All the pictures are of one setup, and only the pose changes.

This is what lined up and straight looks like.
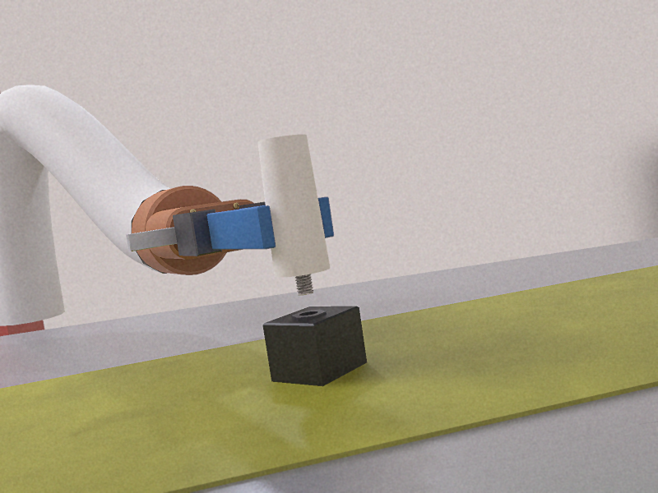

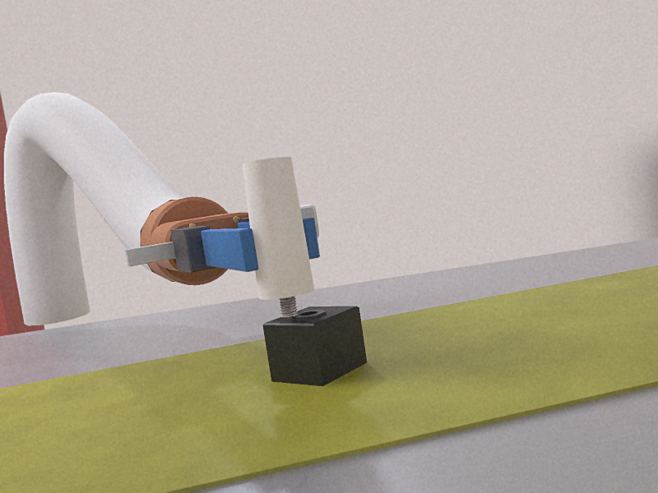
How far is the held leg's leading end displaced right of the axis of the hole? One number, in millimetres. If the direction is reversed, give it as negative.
-10.9
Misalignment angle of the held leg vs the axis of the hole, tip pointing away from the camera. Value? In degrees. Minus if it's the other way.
-1

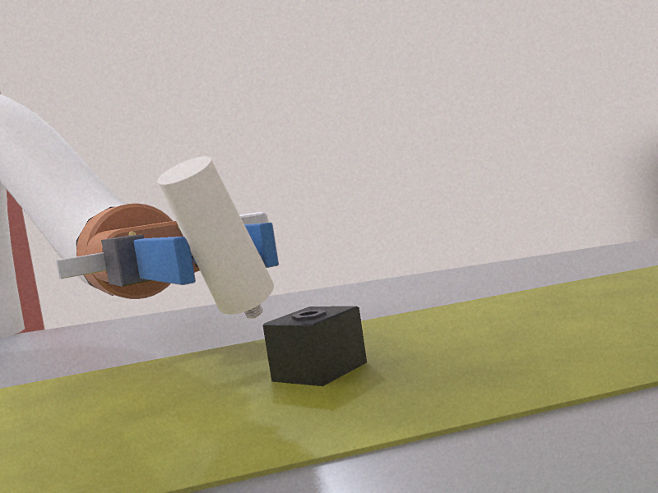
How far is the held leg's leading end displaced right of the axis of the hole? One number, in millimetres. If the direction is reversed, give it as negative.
-29.9
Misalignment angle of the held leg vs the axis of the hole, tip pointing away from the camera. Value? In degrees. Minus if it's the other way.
22

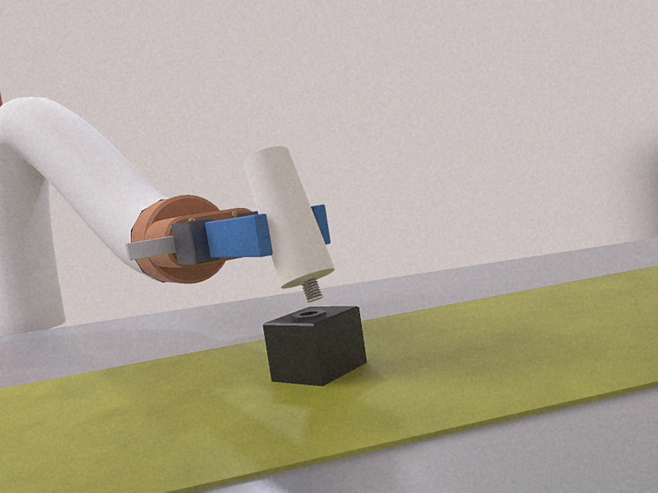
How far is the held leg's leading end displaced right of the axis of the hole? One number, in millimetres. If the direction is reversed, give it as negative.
5.0
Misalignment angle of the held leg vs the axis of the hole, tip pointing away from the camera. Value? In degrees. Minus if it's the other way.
-16
